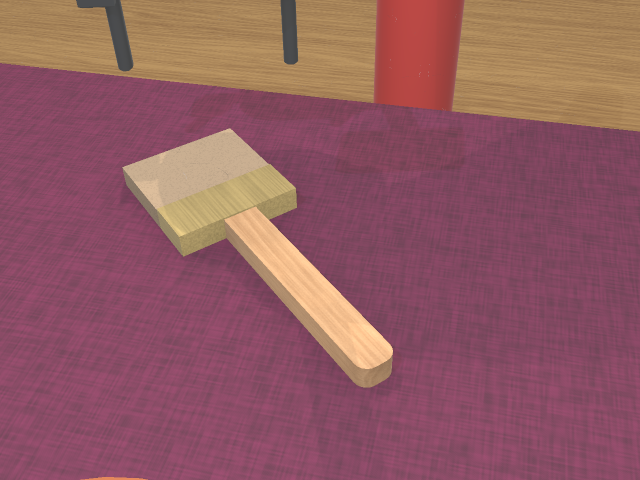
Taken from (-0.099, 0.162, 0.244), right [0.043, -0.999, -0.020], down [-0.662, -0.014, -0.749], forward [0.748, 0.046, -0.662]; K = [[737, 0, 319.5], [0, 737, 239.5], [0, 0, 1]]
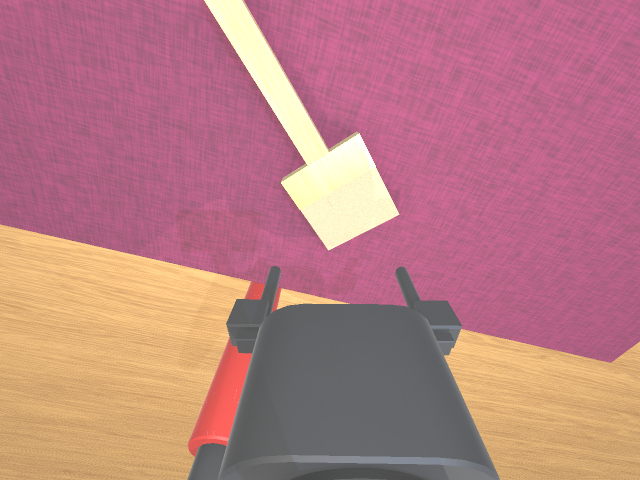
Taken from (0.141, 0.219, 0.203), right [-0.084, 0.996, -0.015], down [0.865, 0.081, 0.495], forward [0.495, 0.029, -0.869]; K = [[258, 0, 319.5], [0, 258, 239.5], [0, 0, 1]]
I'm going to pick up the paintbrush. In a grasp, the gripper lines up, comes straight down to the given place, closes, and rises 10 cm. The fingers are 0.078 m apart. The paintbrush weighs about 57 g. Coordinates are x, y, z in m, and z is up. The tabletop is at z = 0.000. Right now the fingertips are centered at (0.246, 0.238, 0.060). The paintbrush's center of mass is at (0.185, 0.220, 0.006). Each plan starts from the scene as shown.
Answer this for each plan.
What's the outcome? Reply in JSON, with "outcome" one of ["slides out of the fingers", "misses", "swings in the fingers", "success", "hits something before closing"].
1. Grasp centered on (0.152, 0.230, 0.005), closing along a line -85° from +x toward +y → {"outcome": "hits something before closing"}
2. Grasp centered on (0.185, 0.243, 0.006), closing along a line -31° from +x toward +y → {"outcome": "hits something before closing"}
